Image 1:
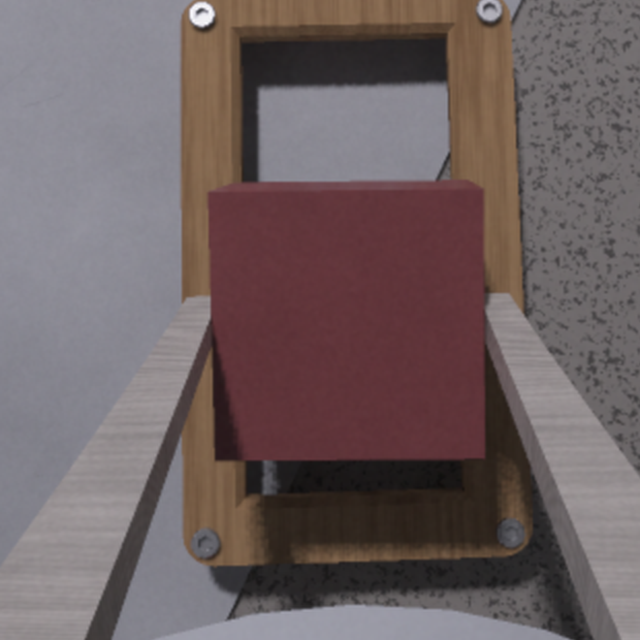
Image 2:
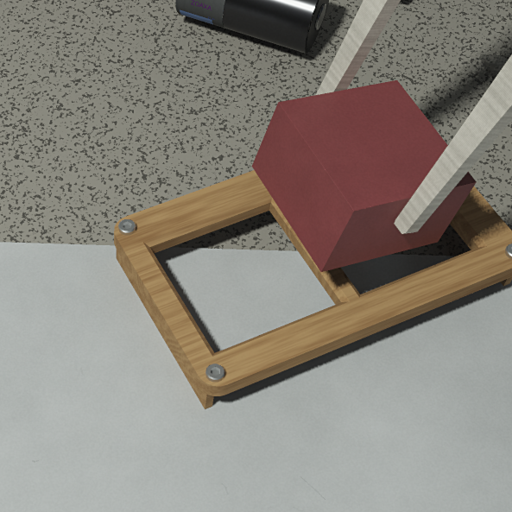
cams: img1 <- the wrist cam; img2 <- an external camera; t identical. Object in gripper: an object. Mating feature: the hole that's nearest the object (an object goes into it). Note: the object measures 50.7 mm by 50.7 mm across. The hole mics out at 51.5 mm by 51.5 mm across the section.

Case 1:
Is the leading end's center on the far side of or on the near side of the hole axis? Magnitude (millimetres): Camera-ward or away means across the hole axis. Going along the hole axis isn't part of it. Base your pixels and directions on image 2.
13.9 mm to the near side
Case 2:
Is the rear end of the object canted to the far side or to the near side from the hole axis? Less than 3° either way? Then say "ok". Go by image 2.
Far side
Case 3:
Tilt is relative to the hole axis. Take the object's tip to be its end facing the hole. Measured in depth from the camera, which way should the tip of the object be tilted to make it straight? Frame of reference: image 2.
Away from the camera
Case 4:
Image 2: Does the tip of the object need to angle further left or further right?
Further right
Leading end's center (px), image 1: [352, 296]
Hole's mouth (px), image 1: [352, 384]
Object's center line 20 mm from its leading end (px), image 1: [349, 314]
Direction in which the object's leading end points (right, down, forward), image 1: [0.01, -0.08, 1.00]
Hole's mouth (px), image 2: [383, 217]
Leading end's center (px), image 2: [344, 204]
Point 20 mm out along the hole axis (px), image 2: [394, 182]
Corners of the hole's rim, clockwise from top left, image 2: [289, 192], [403, 150], [480, 243], [361, 291]
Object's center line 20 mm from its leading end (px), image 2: [364, 165]
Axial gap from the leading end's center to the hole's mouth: 17.5 mm
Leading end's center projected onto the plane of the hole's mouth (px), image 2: [335, 234]
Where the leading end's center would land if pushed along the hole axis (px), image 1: [352, 297]
